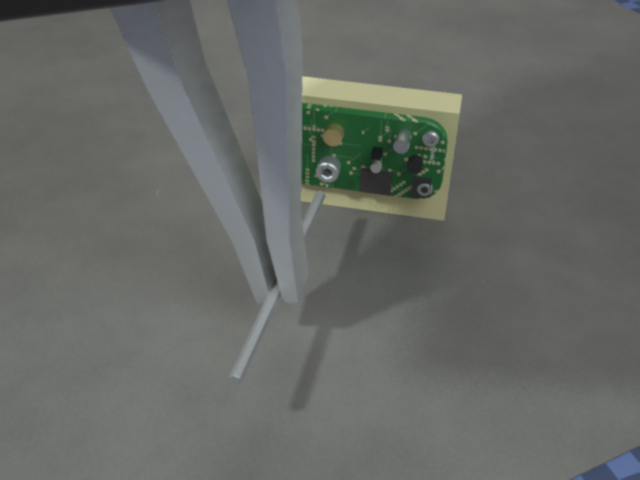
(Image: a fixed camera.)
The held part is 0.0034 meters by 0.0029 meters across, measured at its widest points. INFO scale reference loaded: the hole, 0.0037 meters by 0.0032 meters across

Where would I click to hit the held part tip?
(320, 194)
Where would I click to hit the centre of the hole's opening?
(326, 173)
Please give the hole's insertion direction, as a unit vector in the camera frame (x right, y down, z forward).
[0.21, -0.59, 0.78]
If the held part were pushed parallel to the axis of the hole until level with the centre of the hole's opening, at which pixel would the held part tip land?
(326, 179)
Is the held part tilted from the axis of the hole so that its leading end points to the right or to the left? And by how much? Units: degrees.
right, 3°
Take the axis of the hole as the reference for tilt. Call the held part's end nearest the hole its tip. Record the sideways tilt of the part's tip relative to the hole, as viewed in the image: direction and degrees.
Right, 3°
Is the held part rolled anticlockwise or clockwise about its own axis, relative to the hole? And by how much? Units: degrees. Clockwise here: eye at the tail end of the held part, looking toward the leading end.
Hard to tell from this view: probably between 7° clockwise and 21° anticlockwise. A closer look or another angle would help.
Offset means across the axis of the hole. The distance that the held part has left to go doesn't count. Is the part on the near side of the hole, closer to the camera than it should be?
No
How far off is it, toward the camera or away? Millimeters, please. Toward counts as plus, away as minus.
-2.2 mm
